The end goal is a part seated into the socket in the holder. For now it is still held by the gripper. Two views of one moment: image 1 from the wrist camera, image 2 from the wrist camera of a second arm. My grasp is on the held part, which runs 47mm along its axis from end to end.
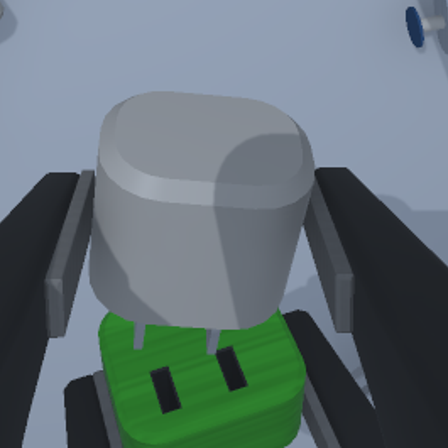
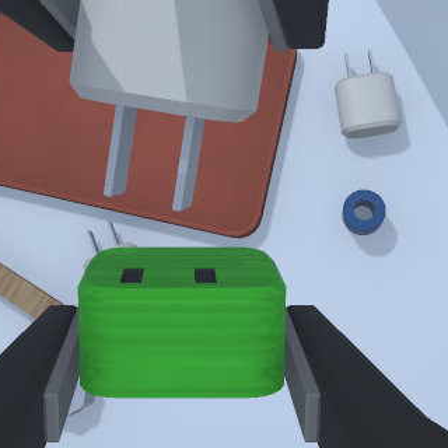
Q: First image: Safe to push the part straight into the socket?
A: No. Swing the part's rear end 8.1° to the left and 3.2° toward the viewer, pivoting on its tip. Roll it 17.8° anticlockwise, as seen from its rear end. Move the part 4.0 mm to the right and 0.5 mm toward the viewer. Then guide it straight in.
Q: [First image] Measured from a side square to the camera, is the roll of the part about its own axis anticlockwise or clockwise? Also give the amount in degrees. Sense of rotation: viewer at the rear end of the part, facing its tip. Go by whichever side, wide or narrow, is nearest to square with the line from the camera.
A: anticlockwise, 8.3°
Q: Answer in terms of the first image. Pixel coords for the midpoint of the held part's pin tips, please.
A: (174, 336)
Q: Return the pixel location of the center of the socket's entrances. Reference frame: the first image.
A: (198, 378)
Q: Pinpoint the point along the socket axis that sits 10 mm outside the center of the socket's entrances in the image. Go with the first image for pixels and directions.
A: (197, 347)
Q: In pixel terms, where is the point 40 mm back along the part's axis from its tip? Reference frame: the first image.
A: (203, 168)
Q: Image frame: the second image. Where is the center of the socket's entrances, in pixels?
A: (168, 275)
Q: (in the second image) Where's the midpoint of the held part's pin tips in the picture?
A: (147, 202)
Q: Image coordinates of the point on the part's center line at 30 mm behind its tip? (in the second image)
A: (173, 29)
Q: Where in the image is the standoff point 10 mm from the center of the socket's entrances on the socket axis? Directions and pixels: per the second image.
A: (168, 219)
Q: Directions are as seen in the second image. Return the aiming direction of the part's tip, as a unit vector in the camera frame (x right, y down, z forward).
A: [-0.15, 0.98, 0.10]
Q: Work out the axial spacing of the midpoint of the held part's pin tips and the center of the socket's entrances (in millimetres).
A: 12.6 mm
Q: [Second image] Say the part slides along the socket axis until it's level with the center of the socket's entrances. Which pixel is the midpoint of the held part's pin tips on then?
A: (147, 272)
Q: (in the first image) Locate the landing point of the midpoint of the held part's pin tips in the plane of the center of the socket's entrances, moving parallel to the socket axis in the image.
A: (176, 376)
